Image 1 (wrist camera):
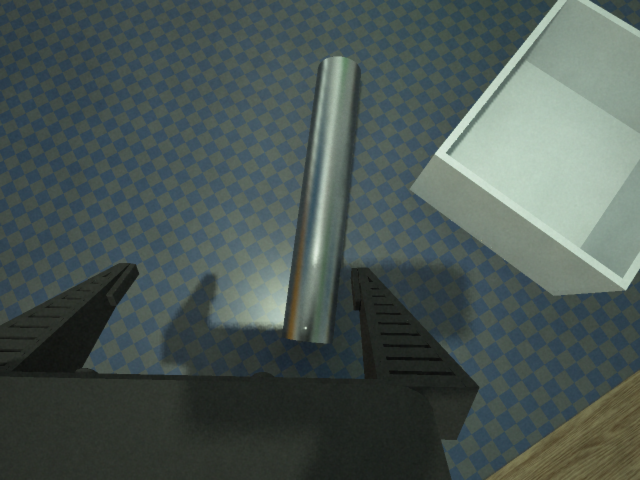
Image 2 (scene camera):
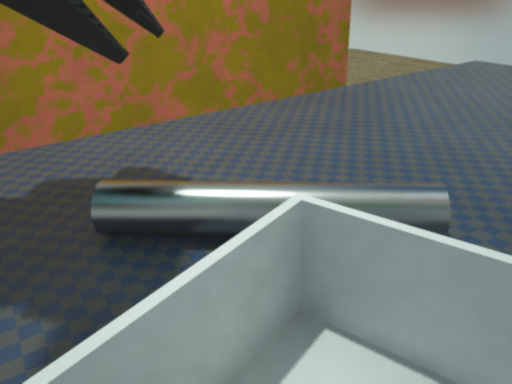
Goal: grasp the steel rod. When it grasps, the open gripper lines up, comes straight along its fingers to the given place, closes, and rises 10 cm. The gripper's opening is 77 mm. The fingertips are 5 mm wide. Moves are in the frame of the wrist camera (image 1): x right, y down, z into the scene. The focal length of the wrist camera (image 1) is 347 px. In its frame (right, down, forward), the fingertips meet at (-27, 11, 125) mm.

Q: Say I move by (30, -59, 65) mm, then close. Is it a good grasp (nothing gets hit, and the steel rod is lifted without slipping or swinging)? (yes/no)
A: no

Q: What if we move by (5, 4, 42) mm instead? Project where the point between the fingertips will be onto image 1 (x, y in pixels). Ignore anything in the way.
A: (274, 270)

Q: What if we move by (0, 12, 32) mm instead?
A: (259, 289)
